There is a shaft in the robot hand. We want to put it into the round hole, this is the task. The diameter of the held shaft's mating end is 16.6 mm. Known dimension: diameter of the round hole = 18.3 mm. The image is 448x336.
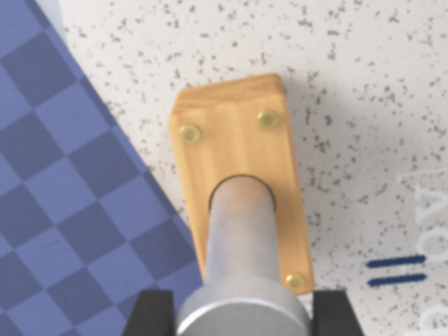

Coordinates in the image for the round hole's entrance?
(242, 206)
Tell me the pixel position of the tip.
(242, 205)
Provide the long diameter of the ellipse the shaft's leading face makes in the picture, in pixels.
61 px
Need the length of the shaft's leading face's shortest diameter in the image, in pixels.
58 px
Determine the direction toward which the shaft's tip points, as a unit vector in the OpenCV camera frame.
[0.00, -0.43, 0.90]
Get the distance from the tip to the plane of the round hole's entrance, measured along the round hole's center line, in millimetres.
1.4 mm
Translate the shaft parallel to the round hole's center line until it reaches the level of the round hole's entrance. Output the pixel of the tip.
(242, 203)
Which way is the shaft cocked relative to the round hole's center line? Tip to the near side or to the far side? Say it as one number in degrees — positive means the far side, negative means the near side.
0
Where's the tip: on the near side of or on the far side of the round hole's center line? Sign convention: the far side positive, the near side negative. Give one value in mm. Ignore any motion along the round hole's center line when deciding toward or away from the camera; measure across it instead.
-0.8
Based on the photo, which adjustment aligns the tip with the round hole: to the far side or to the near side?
far side
